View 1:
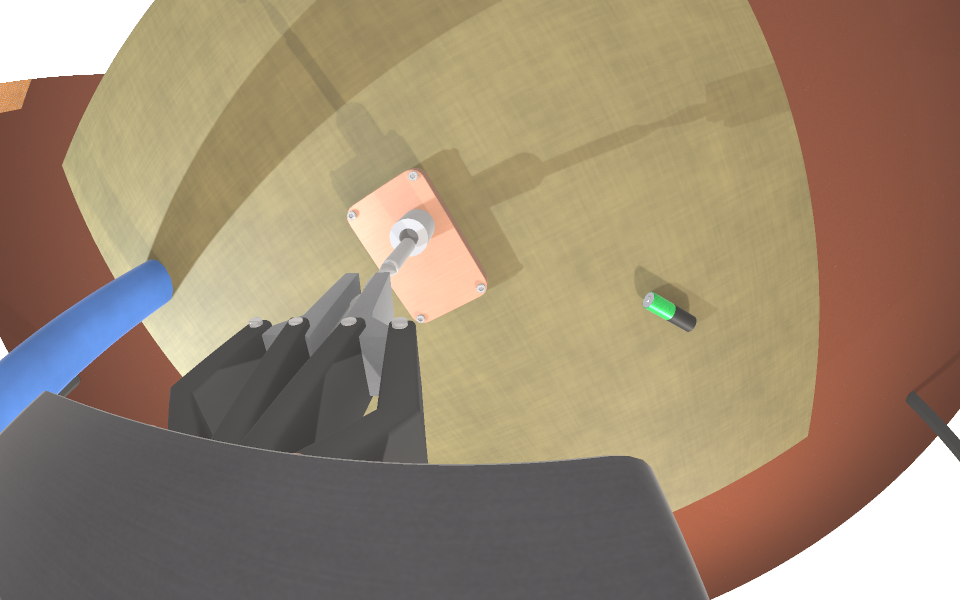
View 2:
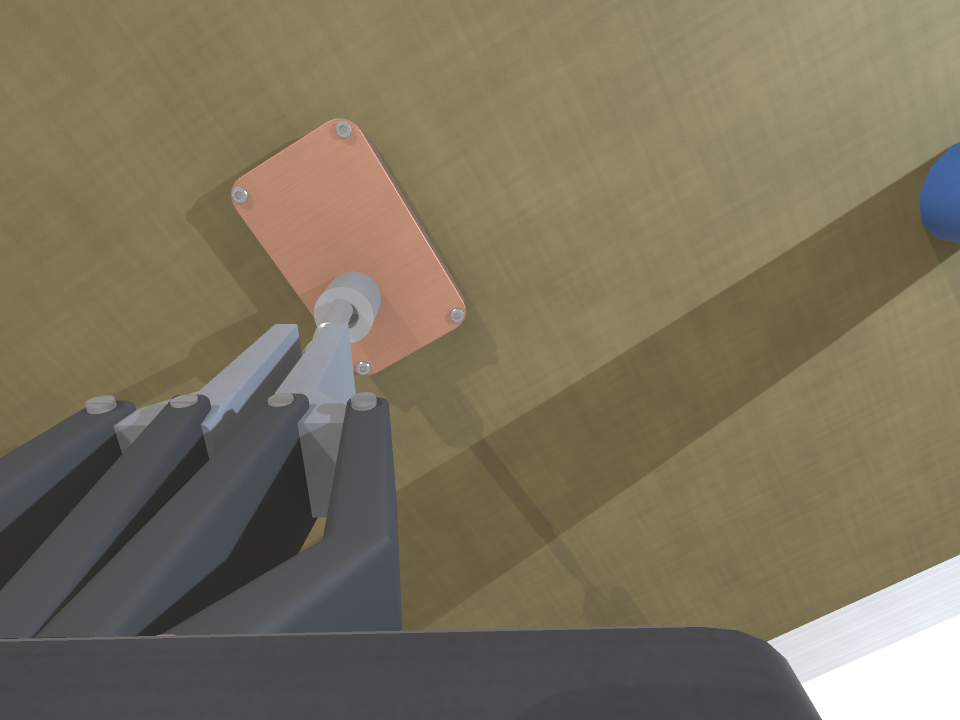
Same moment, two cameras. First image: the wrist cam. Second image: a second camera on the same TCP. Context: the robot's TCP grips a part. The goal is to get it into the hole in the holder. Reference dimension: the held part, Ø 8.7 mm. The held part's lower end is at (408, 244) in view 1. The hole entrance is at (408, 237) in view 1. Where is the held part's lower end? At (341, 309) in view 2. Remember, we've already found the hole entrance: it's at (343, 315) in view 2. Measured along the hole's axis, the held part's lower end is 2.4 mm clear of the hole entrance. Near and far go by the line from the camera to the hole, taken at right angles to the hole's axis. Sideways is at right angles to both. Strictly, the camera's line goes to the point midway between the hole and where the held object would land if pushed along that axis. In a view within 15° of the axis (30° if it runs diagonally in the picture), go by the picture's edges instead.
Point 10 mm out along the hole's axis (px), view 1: (404, 242)
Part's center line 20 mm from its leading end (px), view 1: (398, 256)
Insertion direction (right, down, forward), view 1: [0.03, -0.43, 0.90]
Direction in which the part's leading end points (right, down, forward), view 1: [0.08, -0.46, 0.89]
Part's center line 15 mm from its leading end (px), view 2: (336, 319)
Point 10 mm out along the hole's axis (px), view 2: (339, 323)
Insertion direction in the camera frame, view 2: [-0.07, -0.37, 0.93]
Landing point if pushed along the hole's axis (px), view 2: (342, 307)
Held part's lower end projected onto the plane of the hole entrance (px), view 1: (409, 243)
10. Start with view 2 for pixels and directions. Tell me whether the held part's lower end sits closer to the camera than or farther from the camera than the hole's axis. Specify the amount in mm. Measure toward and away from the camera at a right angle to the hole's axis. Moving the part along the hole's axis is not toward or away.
2.7 mm closer
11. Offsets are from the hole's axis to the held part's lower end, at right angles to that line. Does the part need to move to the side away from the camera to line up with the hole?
Yes
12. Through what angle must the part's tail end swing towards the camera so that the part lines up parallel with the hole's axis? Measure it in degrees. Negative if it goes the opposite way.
-3.3
